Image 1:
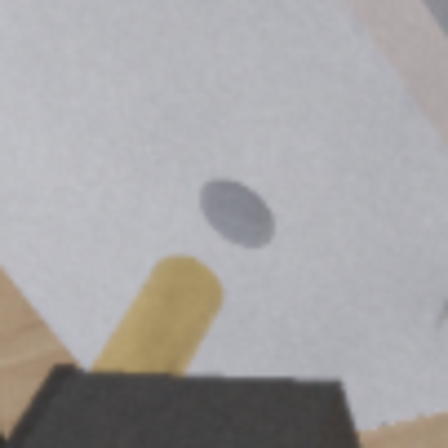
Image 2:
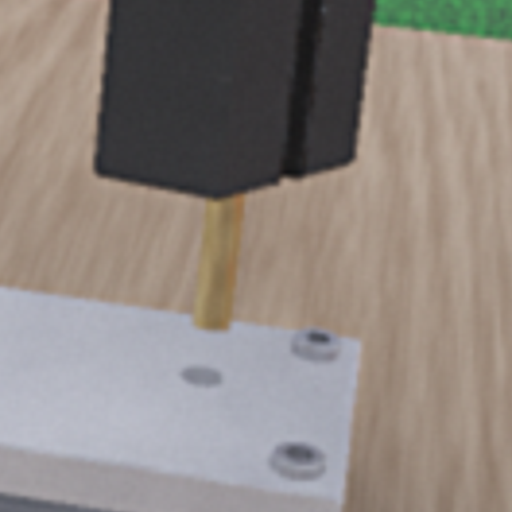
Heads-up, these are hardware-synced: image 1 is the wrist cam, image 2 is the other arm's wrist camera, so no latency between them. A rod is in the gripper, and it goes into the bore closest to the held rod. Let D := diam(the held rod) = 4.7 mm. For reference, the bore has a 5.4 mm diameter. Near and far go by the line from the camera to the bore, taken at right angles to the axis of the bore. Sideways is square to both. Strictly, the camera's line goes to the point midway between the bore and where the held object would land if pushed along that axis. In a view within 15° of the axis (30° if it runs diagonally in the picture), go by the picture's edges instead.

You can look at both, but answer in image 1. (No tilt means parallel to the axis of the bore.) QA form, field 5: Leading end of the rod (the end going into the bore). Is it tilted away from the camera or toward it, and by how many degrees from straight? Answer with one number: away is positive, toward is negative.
11°
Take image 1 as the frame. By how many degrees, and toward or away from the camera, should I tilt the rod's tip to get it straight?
11 degrees, toward the camera.
